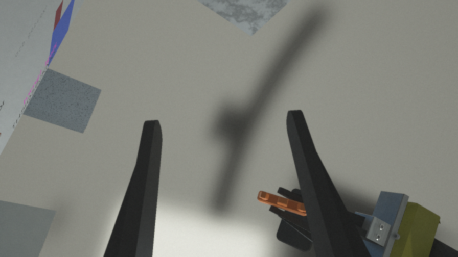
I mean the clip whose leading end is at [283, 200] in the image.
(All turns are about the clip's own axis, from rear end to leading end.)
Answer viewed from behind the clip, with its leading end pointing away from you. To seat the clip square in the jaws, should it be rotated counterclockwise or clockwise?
counterclockwise

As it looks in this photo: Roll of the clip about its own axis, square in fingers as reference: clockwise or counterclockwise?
counterclockwise

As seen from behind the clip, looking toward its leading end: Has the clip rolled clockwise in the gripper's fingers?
yes

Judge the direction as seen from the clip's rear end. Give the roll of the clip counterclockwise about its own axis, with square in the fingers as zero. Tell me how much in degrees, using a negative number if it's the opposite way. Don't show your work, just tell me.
-9
